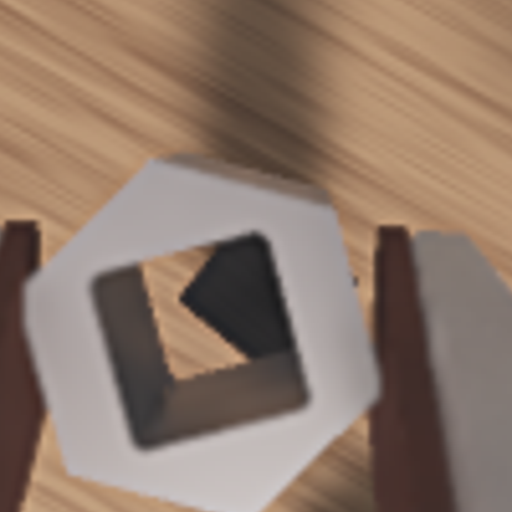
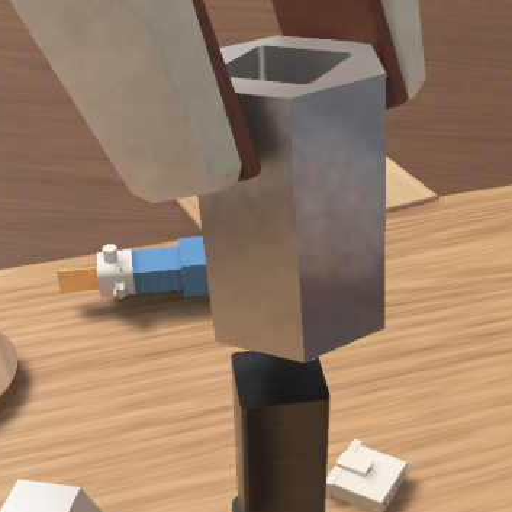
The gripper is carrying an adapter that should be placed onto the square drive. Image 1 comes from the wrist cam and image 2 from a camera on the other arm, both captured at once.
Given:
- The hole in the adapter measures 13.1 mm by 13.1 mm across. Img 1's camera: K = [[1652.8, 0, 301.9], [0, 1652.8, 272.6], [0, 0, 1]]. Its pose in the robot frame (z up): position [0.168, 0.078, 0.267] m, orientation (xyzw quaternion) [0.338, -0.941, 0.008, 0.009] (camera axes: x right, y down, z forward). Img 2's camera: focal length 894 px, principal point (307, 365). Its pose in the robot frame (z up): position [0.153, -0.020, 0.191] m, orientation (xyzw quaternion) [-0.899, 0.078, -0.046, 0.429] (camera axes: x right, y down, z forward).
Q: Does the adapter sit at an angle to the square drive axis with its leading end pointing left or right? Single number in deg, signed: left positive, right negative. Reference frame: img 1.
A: -1
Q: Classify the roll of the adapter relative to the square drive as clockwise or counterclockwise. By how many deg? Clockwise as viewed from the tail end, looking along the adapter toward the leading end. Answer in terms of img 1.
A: Clockwise, 36°
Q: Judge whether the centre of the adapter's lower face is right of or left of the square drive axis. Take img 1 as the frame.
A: Left
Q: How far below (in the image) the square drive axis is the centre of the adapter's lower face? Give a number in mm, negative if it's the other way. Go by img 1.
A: 0.2
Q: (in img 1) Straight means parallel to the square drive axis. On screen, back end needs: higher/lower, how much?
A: Higher, 6°
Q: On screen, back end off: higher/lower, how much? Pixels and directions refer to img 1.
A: Lower, 6°
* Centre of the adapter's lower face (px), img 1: (223, 293)
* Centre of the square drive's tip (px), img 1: (268, 290)
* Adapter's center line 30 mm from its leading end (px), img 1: (203, 334)
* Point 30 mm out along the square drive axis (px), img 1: (268, 291)
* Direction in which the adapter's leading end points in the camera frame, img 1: [0.00, -0.09, 1.00]
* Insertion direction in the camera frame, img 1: [-0.02, 0.01, 1.00]
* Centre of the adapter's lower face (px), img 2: (297, 311)
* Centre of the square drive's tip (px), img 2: (279, 375)
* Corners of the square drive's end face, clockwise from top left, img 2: (230, 352), (314, 344), (331, 399), (240, 409)
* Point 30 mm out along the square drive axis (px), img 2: (278, 186)
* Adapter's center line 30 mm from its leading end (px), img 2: (284, 99)
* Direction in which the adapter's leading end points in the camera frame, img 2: [0.04, 0.82, 0.56]
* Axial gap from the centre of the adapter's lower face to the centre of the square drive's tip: 8.9 mm
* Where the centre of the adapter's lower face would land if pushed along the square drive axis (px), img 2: (296, 361)
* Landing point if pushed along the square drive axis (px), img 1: (226, 292)
